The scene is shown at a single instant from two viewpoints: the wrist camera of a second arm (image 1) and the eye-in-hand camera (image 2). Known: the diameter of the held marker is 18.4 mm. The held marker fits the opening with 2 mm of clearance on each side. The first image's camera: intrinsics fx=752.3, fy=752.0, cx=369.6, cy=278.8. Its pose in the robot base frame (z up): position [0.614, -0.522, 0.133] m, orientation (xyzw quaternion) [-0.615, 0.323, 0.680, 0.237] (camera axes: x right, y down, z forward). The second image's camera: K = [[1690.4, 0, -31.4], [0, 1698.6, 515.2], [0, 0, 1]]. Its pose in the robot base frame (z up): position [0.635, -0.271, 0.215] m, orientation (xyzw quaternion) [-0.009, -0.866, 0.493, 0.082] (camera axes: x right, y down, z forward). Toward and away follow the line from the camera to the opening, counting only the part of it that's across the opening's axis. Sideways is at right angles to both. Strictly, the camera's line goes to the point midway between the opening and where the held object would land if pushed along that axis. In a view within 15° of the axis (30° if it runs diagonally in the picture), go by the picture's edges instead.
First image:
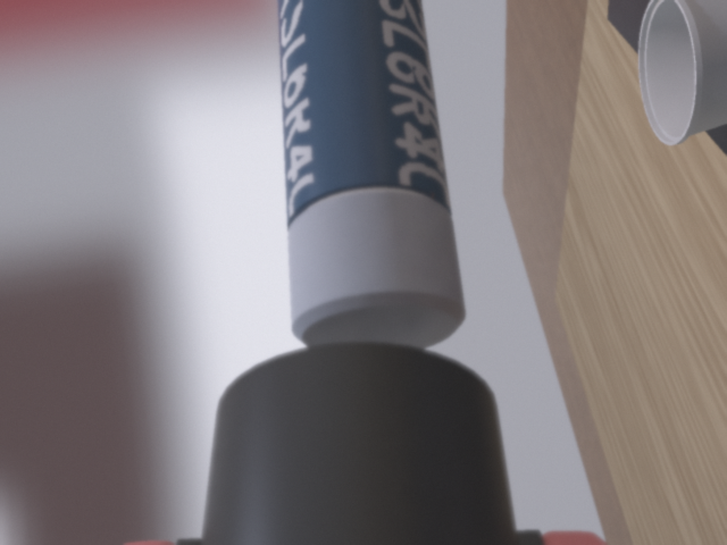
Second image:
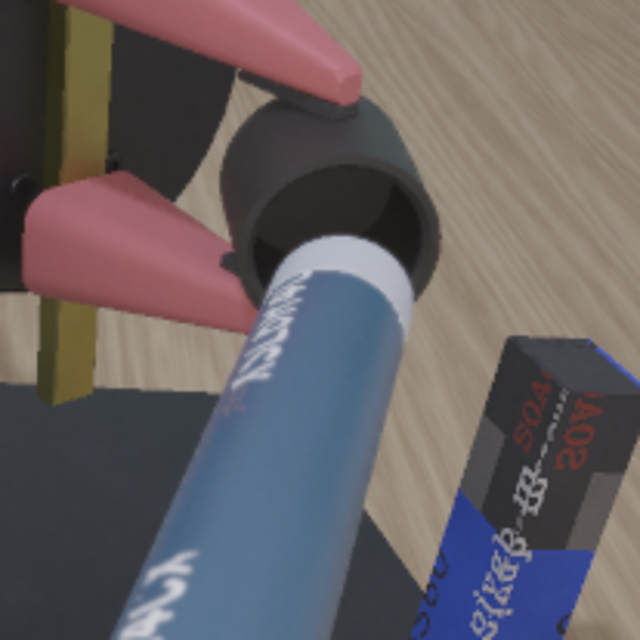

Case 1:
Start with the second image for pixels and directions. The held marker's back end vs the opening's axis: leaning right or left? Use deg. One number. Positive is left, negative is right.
14
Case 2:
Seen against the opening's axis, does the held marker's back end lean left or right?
Left
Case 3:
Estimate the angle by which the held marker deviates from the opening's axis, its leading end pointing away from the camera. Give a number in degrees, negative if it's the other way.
10
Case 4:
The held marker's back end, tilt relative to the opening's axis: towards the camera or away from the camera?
Towards
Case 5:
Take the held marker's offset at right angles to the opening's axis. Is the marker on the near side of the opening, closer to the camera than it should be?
No
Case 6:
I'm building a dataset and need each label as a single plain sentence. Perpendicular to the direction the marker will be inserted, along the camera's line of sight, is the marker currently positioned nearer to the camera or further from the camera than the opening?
It is positioned further from the camera.
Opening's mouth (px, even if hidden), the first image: [357, 421]
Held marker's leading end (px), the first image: [379, 333]
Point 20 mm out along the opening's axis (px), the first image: [354, 266]
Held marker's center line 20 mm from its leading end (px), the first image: [364, 170]
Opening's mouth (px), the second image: [338, 251]
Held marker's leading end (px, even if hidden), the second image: [341, 301]
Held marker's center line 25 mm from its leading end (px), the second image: [313, 381]
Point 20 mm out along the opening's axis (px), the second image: [362, 320]
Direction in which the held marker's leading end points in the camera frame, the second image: [0.31, -0.48, 0.82]
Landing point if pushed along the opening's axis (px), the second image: [330, 268]
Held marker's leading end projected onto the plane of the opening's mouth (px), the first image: [383, 417]
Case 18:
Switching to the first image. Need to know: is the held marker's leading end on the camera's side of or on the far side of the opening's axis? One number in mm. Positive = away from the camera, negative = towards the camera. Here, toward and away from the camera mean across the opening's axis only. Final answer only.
-0.7
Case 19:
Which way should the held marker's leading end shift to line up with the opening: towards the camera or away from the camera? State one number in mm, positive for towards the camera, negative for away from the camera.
-0.7
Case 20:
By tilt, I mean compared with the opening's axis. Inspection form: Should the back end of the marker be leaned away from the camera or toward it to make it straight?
The back end should be leaned 17° away from the camera.
